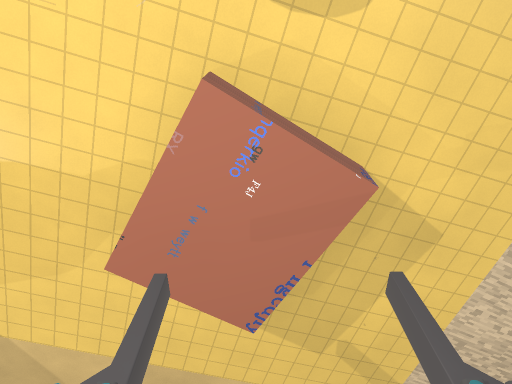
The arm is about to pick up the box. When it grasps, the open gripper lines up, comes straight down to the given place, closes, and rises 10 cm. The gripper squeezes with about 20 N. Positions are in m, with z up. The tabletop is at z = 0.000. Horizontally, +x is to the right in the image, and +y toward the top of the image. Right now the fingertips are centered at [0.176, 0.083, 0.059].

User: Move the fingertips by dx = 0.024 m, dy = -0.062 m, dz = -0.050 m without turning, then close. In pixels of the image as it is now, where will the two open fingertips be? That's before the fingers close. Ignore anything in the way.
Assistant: [231, 303] and [380, 302]

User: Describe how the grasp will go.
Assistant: A finger hits the box on the way in.

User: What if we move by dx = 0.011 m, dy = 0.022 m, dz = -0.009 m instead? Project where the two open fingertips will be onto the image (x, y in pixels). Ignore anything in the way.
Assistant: [191, 234] and [412, 232]

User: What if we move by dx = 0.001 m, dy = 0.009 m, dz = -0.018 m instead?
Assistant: [176, 246] and [380, 244]

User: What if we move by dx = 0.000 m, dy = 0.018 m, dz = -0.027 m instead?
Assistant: [177, 221] and [374, 219]

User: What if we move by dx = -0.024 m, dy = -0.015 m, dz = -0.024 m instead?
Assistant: [138, 275] and [323, 274]

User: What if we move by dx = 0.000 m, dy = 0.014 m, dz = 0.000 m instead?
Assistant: [165, 260] and [392, 258]
